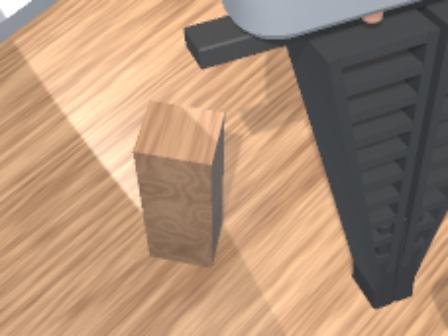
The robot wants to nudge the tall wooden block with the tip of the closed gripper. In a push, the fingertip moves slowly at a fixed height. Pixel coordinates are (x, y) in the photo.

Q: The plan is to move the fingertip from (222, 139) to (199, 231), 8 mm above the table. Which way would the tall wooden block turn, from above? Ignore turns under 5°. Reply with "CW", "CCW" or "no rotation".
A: CW
